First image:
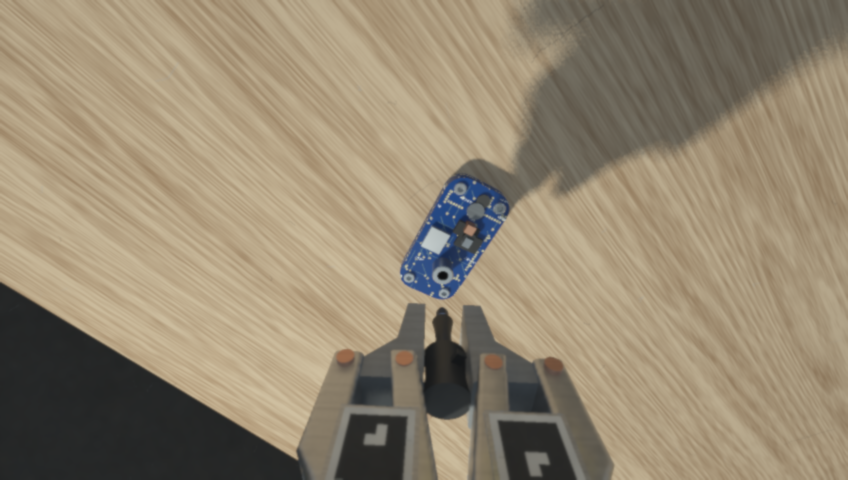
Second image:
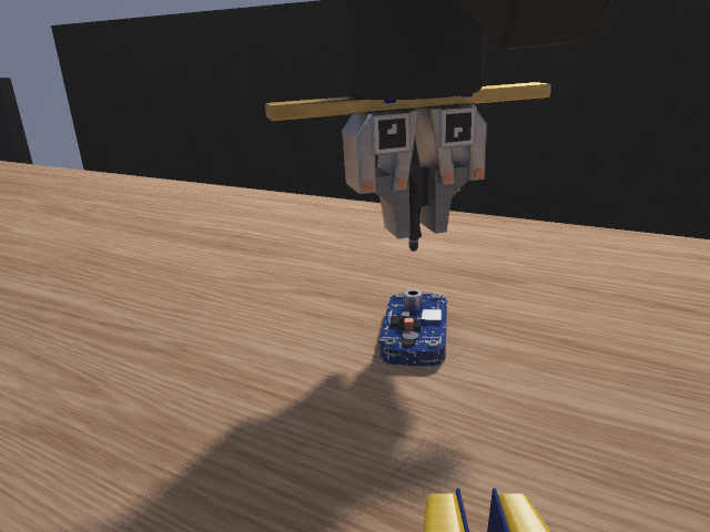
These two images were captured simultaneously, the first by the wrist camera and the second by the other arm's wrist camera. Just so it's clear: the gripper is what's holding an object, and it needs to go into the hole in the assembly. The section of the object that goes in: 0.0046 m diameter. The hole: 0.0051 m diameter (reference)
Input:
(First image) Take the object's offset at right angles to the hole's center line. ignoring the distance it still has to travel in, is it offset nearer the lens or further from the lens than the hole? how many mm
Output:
further from the lens, 1.1 mm
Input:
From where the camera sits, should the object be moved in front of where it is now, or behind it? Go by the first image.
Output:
in front
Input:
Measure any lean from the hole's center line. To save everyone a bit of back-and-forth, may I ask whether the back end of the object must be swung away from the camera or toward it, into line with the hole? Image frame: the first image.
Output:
Away
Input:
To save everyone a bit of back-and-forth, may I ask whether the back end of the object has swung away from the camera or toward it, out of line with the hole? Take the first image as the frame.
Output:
Toward
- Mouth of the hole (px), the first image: (442, 275)
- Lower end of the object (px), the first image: (442, 310)
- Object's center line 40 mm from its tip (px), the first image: (446, 401)
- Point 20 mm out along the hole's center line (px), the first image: (444, 303)
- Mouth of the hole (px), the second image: (413, 292)
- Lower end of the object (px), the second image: (413, 250)
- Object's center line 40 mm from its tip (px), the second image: (414, 170)
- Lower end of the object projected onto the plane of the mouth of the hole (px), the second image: (414, 291)
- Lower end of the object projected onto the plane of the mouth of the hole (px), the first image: (440, 278)
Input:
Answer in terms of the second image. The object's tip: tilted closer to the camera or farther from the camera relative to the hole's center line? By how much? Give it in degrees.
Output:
Farther, 2.6 deg
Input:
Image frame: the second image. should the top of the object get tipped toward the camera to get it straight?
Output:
no
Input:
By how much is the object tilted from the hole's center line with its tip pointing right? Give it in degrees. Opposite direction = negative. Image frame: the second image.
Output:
-1.1
